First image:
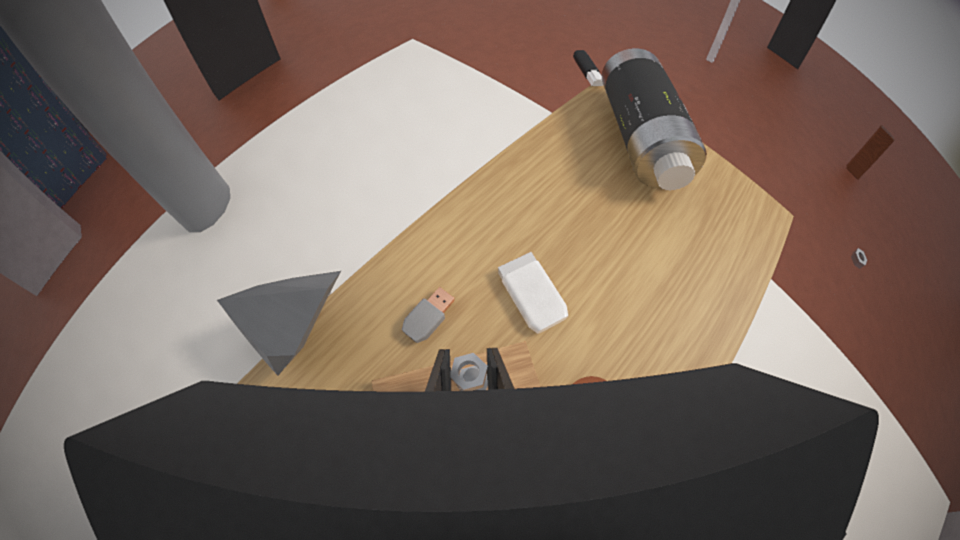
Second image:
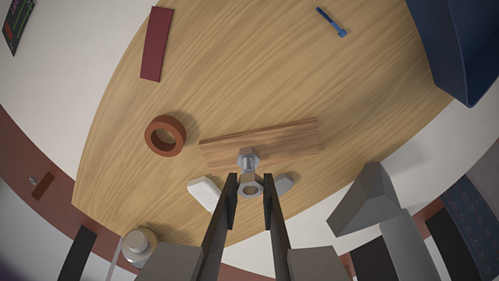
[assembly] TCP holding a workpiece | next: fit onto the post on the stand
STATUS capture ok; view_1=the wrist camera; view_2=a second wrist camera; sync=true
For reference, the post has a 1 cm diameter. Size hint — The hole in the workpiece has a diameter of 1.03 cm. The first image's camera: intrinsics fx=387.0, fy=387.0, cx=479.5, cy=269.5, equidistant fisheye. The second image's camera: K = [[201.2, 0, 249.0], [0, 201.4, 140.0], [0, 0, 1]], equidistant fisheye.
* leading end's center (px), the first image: (469, 374)
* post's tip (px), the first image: (472, 376)
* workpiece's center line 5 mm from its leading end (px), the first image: (469, 372)
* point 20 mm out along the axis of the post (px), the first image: (471, 368)
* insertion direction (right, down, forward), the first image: [0.01, 0.44, 0.90]
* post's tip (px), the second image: (248, 174)
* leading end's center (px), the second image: (249, 180)
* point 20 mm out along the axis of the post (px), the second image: (248, 196)
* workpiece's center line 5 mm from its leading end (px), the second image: (250, 186)
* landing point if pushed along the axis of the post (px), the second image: (249, 174)
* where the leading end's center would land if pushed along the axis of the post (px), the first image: (470, 376)
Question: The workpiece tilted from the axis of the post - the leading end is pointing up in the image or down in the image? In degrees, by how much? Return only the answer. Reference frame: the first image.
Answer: down, 1.2°
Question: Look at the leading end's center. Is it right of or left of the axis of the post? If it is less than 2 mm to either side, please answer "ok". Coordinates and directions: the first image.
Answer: ok
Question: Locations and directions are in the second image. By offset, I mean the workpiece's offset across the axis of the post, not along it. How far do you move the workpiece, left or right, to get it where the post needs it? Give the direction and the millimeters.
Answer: 1 mm left
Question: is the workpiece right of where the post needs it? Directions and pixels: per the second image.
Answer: yes
